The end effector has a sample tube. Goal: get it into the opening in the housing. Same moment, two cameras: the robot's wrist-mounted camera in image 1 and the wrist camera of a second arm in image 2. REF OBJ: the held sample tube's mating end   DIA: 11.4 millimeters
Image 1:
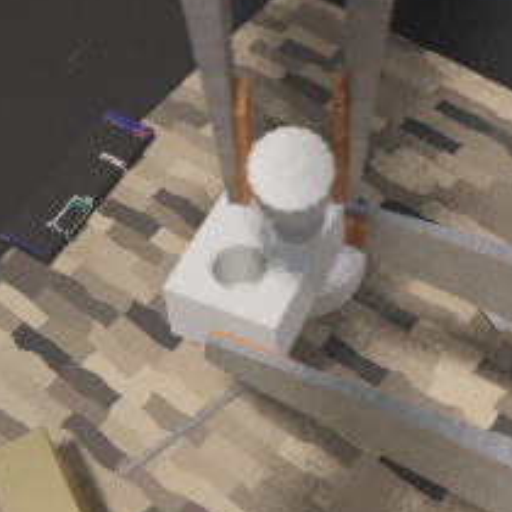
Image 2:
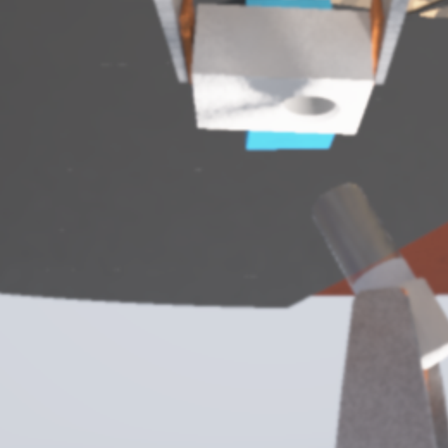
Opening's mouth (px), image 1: (239, 262)
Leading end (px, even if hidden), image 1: (296, 216)
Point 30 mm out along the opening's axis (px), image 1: (231, 174)
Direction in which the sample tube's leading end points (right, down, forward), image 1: [0.06, 0.20, 0.98]
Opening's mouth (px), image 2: (309, 109)
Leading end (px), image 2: (334, 199)
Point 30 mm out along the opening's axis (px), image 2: (309, 230)
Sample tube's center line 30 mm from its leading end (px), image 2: (407, 324)
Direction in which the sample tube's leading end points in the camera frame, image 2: [-0.42, -0.73, 0.54]
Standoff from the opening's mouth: 28.1 mm
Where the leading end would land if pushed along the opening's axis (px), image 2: (332, 77)
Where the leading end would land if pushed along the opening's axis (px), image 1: (298, 297)

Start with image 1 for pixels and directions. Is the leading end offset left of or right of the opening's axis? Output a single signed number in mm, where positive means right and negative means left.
12.8

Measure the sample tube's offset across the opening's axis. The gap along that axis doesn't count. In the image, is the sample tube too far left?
No

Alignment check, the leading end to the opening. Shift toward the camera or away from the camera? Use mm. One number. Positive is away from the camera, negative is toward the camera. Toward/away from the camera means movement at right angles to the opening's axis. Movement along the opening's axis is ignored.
10.7

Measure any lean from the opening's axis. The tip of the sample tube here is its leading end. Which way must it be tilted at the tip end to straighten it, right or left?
left

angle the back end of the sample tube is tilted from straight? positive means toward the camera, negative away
+28°
